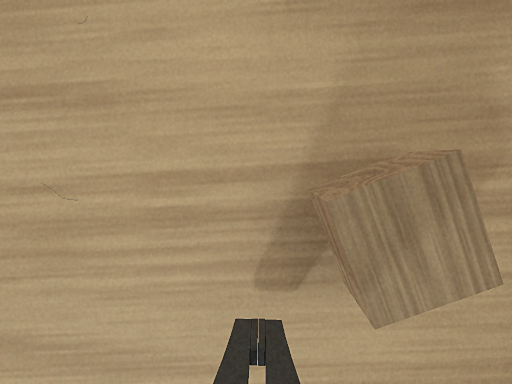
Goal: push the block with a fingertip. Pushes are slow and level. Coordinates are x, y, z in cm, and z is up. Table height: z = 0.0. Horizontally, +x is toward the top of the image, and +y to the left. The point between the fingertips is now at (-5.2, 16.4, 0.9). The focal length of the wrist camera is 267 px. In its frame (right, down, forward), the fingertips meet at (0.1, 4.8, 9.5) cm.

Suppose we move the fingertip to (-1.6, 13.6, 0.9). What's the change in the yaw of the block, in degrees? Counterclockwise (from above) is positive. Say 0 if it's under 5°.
-18

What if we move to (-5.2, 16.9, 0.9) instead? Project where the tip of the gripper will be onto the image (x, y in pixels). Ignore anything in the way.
(243, 325)

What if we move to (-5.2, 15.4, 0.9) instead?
(286, 325)
